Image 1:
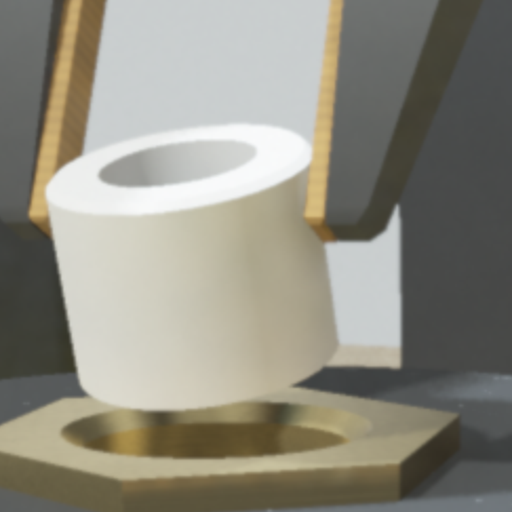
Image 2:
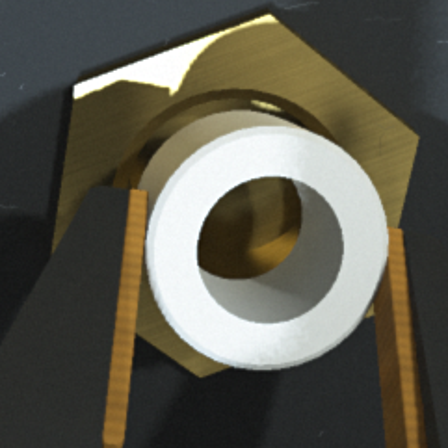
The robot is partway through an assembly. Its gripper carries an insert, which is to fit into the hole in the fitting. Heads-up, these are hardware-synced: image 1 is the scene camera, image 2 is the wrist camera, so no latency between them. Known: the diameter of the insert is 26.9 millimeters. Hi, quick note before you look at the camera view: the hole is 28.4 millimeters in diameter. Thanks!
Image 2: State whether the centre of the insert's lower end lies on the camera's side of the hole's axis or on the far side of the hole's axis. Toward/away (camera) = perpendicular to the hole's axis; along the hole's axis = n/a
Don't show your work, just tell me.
camera's side
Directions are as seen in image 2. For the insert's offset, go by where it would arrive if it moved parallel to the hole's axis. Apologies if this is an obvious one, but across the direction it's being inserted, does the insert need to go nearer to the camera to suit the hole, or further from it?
further
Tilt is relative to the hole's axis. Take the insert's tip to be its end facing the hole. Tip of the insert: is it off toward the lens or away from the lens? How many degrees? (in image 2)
Away from the lens, 12°
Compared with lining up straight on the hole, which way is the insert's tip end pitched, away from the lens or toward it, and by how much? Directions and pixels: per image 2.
Away from the lens, 12°
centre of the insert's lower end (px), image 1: (208, 357)
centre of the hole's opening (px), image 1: (215, 427)
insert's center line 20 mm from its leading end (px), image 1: (179, 171)
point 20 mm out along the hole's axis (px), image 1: (210, 236)
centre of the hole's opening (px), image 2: (233, 204)
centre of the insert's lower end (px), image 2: (239, 216)
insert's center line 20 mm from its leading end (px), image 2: (269, 248)
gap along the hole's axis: 7.7 mm
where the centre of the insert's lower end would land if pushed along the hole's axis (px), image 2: (235, 193)
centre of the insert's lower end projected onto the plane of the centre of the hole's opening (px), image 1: (210, 430)
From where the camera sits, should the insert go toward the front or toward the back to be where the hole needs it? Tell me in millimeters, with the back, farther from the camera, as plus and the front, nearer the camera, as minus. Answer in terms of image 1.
+1.5 mm
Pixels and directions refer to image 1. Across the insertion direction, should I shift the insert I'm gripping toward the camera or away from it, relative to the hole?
I should shift it away from the camera.
